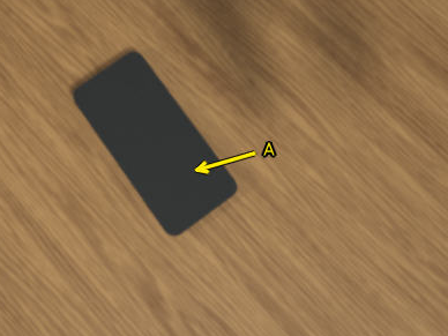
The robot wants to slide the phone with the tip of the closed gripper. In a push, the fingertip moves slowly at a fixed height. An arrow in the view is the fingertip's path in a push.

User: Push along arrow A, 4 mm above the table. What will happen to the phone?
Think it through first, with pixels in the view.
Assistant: The push goes from (254, 153) to (197, 169).
In the view, it goes mostly left.
The center of mass is at (153, 140).
The push's line passes below the center of mass.
Pushing left, below the center of mass, turns it clockwise.
Answer: It slides, and turns clockwise by about 20° (seen from above).
